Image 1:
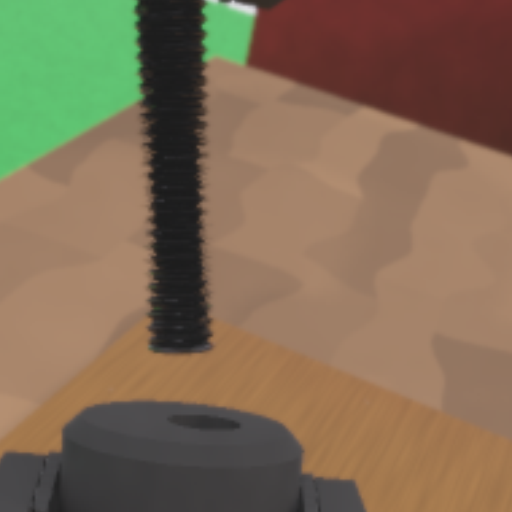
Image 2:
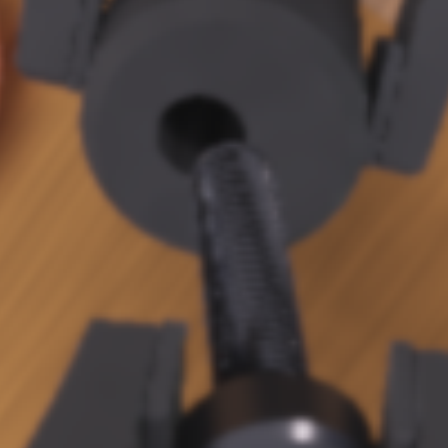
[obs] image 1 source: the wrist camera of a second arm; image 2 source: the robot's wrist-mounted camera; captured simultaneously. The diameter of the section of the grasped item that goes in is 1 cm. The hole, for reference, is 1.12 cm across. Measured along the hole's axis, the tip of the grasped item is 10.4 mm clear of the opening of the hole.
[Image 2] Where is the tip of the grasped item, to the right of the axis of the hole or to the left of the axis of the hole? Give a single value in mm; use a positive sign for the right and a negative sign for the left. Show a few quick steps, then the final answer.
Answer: Leading end at [232, 178], hole at [201, 137]
Gap along the axis ≈ 10.4 mm
Pushed straight in, it lands at [236, 140]
Its miss has a component of 35.3 px to the right
Scale that way ≈ 8.16 px/mm
Offset = 35.3 / 8.16 = 4.3 mm
So: 4.3
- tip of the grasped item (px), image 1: [180, 349]
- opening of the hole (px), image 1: [204, 422]
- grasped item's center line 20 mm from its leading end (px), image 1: [176, 203]
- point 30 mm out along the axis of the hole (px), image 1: [222, 210]
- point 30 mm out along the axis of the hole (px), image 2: [184, 257]
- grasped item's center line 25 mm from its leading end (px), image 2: [248, 287]
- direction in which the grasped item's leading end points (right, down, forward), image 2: [-0.15, -0.60, 0.79]
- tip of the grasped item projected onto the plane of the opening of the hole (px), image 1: [175, 420]
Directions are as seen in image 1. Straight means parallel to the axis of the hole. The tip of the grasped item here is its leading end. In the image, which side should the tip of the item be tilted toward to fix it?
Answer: Left
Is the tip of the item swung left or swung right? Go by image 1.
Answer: It's swung right.
